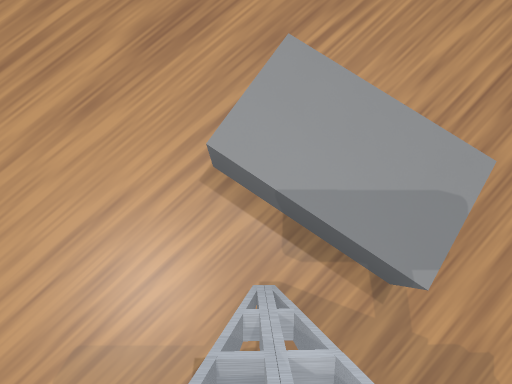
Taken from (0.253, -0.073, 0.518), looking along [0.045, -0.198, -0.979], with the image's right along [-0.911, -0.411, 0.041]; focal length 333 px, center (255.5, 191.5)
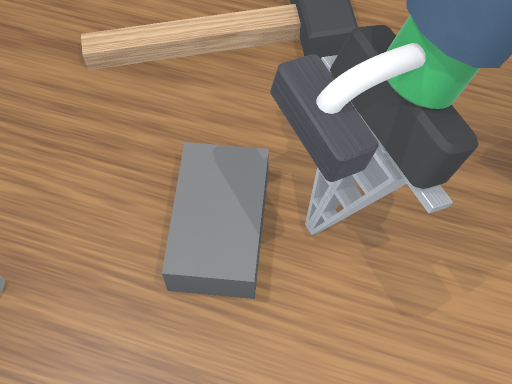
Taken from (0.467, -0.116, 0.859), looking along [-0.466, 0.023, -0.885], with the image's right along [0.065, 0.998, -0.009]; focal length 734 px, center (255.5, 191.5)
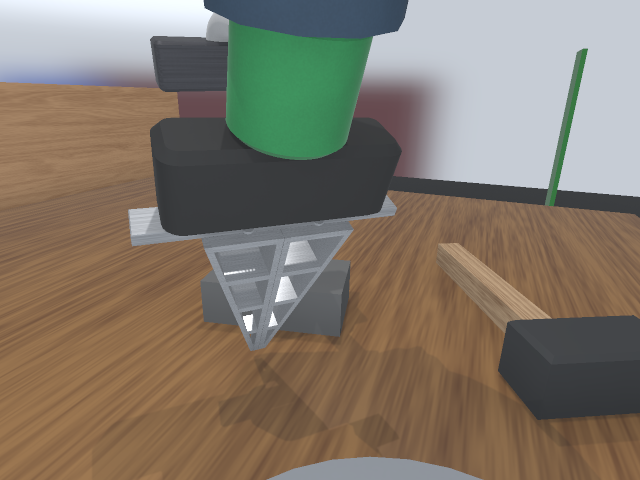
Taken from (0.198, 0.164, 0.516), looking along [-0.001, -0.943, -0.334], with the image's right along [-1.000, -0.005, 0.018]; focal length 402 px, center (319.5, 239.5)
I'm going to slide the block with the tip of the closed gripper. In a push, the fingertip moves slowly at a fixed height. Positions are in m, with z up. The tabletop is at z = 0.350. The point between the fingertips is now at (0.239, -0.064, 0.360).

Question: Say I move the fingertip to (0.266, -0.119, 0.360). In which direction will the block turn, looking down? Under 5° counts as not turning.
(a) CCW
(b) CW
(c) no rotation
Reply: b

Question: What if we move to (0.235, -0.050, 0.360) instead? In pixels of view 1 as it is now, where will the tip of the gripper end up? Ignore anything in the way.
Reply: (257, 323)
